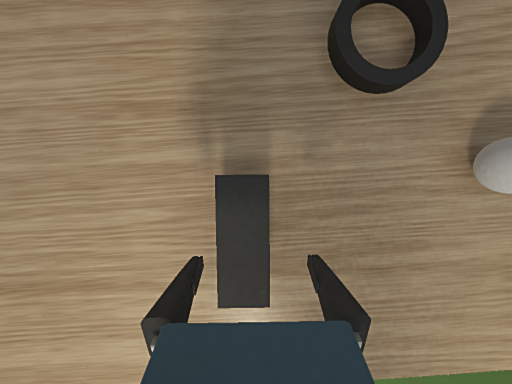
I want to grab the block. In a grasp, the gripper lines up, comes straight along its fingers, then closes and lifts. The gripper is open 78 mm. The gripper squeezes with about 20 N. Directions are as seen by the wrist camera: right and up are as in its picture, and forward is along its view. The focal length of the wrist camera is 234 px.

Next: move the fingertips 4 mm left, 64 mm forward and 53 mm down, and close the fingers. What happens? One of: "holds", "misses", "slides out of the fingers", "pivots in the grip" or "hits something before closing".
misses
